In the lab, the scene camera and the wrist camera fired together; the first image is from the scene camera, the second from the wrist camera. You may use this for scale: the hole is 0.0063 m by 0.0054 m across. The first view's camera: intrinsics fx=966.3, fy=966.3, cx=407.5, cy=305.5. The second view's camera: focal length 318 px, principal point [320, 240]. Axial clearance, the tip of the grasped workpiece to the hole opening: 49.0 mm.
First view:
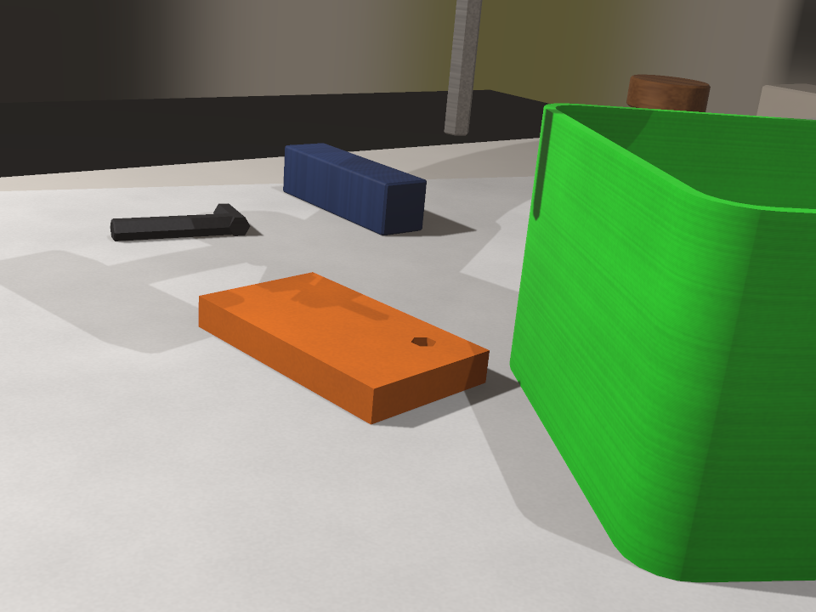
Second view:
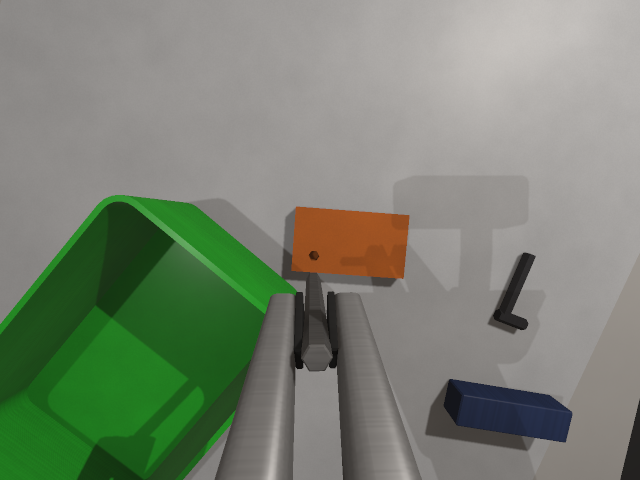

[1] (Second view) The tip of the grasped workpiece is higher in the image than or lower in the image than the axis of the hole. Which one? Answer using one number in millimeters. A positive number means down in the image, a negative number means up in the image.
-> +3.7
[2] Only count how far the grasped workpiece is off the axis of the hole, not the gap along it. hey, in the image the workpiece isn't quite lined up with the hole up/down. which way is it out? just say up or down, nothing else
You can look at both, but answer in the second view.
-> down
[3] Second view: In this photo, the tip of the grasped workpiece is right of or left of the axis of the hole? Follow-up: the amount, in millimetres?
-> Left, 0.4 mm
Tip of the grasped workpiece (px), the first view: [456, 133]
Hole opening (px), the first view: [423, 341]
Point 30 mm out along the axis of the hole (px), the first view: [435, 218]
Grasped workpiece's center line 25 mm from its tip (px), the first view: [468, 15]
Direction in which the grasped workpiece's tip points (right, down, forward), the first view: [-0.08, 0.94, 0.34]
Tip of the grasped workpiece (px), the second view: [313, 278]
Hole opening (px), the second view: [313, 255]
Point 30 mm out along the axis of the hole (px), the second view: [314, 263]
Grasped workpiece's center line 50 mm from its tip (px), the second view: [315, 315]
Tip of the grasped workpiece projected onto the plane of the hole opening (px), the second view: [313, 262]
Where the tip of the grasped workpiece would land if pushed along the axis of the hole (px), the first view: [434, 338]
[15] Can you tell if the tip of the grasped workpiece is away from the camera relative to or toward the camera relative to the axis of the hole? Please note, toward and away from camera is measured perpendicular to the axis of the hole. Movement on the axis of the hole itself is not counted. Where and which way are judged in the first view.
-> Away
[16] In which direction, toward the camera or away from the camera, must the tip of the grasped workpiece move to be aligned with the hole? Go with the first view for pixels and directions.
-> Toward
